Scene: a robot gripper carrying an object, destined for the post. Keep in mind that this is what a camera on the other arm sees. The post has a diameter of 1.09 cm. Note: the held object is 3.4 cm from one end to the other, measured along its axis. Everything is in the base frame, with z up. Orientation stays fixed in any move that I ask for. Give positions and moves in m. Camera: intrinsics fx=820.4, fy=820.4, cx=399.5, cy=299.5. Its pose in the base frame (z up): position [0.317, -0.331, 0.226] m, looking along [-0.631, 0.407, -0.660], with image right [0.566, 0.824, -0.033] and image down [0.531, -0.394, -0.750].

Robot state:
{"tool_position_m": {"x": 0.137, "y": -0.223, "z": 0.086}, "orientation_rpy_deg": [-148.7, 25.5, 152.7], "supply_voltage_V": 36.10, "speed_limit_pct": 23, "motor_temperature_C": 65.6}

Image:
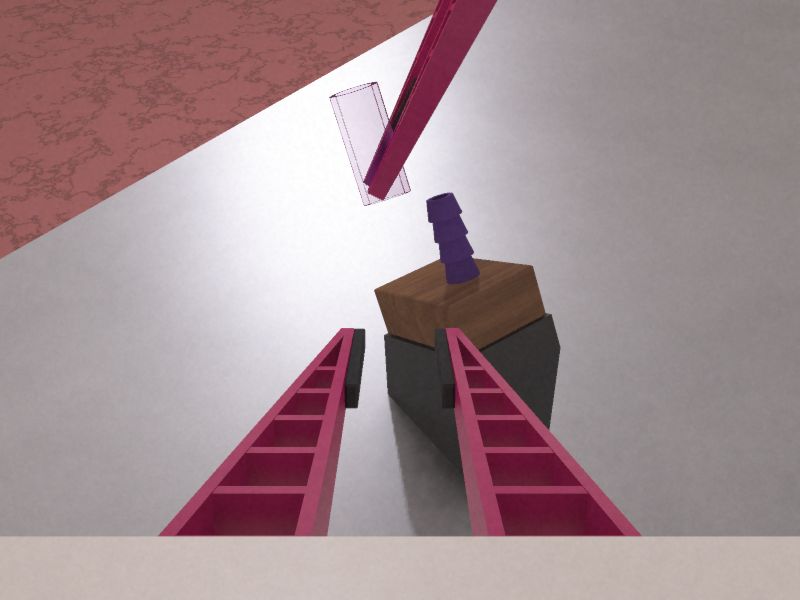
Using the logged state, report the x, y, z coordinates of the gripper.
{"x": 0.137, "y": -0.223, "z": 0.086}
